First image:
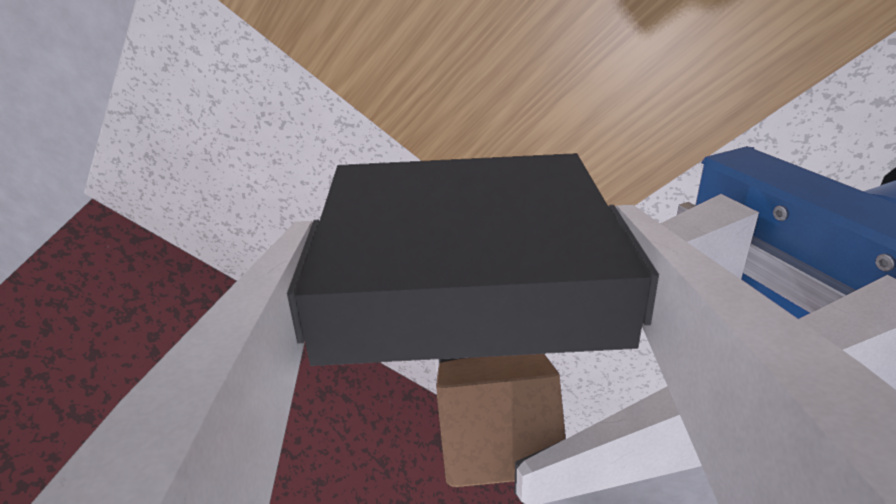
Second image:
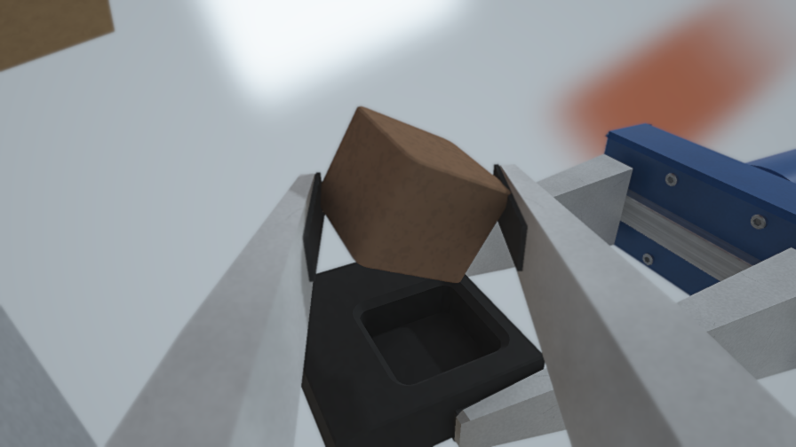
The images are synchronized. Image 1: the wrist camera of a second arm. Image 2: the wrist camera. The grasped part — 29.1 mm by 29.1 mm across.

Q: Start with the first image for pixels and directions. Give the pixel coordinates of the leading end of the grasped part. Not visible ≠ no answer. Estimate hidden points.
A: x=494, y=366
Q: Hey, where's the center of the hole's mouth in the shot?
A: x=498, y=291
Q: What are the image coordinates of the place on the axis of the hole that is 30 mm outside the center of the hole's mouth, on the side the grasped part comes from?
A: x=497, y=395
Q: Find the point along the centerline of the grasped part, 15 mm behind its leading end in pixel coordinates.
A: x=500, y=425
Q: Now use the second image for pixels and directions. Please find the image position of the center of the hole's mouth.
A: x=428, y=324
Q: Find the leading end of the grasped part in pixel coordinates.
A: x=386, y=239
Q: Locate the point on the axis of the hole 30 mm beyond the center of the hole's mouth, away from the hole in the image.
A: x=428, y=230
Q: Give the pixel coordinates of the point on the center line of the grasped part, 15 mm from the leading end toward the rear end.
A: x=416, y=183
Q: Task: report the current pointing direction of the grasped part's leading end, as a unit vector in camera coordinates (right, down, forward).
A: [-0.45, 0.83, 0.33]
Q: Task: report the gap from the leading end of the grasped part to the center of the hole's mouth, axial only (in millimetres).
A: 31
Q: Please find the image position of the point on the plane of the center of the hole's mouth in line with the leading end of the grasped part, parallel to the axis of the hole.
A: x=391, y=338
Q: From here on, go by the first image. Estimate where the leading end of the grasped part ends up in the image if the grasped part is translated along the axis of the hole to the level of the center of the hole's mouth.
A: x=494, y=263
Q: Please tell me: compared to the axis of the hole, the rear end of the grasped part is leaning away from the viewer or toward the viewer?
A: Toward
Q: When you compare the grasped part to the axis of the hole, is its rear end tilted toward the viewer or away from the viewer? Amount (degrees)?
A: 30° toward
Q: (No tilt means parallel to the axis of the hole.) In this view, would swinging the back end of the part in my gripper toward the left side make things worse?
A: No
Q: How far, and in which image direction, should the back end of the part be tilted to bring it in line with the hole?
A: 6° to the left
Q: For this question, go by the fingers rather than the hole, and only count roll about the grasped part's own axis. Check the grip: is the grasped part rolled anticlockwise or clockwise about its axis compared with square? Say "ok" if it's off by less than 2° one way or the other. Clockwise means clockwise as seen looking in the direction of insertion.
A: Anticlockwise
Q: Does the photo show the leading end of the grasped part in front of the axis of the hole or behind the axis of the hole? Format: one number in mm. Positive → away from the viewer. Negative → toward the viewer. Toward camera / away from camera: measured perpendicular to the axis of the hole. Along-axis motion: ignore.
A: +11
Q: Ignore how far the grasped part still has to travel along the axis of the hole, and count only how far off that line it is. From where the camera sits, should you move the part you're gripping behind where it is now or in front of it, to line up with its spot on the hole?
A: In front
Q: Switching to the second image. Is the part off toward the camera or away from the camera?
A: toward the camera
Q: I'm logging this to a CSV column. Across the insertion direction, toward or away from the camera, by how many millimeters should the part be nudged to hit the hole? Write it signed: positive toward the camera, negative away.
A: -5
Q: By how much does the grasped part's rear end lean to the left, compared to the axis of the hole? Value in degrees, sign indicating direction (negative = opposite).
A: -28
